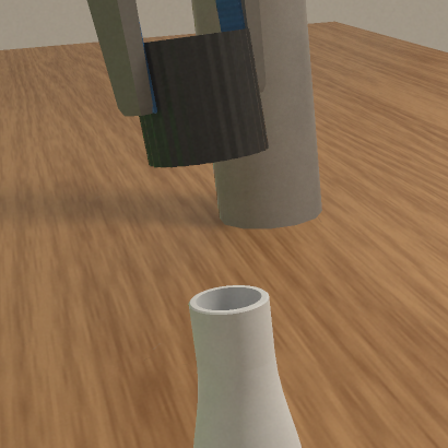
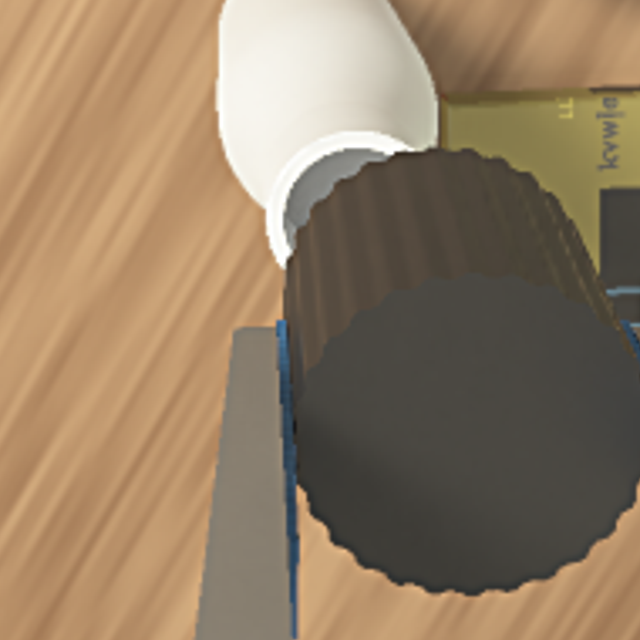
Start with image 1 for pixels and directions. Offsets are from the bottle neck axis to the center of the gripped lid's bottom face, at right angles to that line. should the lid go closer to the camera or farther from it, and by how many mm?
farther from the camera, 5.9 mm
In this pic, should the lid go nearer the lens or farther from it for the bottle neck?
Farther
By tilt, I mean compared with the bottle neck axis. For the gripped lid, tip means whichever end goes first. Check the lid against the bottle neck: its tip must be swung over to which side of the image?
Left
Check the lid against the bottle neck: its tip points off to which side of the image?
Right
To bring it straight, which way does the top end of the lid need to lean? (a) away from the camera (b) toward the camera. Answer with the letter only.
b
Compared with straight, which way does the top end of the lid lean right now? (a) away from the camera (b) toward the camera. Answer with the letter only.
a
